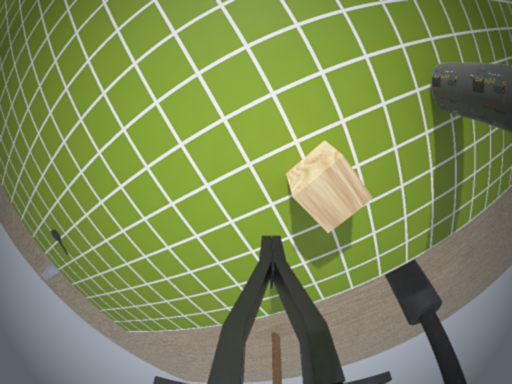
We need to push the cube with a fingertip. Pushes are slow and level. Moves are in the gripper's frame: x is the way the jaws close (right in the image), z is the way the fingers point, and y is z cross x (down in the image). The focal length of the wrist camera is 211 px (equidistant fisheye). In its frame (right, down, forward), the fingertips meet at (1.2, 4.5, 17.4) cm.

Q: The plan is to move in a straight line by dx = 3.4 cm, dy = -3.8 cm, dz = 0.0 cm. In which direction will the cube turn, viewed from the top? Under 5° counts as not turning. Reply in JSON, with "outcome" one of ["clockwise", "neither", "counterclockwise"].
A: {"outcome": "neither"}

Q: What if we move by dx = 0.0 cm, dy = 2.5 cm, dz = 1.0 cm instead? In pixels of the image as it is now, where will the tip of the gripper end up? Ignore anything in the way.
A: (269, 258)

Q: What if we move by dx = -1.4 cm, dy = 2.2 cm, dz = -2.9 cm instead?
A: (253, 287)

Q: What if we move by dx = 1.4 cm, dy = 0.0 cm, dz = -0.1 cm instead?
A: (287, 246)
